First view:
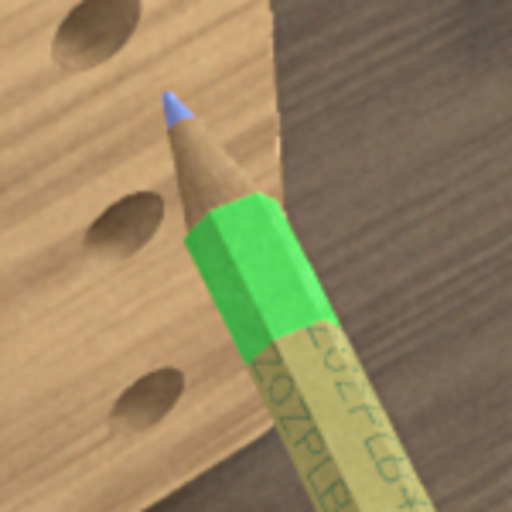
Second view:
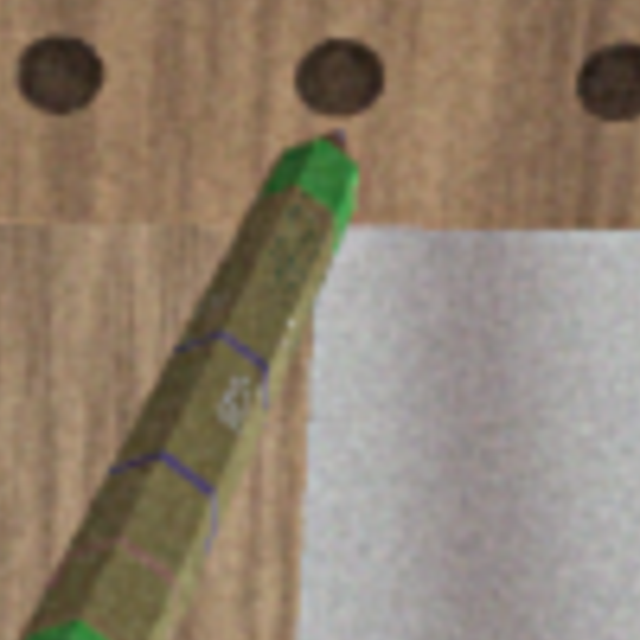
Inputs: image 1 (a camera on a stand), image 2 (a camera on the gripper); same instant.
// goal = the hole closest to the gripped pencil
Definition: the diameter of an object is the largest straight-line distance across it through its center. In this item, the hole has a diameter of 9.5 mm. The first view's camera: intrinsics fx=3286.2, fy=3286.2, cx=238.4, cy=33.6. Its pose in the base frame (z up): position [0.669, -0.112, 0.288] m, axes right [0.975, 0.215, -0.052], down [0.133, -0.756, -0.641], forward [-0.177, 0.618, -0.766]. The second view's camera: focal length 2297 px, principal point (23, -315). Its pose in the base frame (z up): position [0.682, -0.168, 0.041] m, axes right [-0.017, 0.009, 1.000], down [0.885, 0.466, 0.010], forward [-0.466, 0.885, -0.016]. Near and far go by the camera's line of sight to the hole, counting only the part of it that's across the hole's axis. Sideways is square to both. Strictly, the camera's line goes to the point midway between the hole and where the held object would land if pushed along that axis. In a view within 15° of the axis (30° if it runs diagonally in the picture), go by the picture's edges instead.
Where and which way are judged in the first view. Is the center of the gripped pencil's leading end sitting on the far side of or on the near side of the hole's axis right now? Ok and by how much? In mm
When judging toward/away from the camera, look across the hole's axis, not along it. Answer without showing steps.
far side, 1.3 mm
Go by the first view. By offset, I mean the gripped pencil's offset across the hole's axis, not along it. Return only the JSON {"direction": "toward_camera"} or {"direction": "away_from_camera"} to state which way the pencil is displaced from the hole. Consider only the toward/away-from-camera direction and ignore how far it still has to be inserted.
{"direction": "away_from_camera"}
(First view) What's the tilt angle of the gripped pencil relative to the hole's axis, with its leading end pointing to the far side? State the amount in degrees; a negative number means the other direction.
-12
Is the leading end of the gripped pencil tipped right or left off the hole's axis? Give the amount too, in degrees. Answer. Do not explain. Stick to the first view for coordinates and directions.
right, 15°
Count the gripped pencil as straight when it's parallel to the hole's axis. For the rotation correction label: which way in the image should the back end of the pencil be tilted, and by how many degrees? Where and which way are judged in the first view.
Right, 15°
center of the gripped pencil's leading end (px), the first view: (165, 94)
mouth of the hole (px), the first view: (96, 29)
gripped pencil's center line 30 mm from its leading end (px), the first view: (319, 398)
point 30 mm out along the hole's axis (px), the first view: (299, 251)
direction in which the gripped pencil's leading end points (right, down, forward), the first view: [-0.43, -0.83, 0.36]
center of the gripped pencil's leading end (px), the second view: (339, 132)
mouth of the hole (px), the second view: (339, 78)
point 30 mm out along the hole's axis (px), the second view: (375, 242)
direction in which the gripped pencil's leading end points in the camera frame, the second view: [0.30, -0.17, 0.94]
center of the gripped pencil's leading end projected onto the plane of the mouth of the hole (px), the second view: (329, 87)
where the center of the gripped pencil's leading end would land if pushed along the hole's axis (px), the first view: (107, 31)
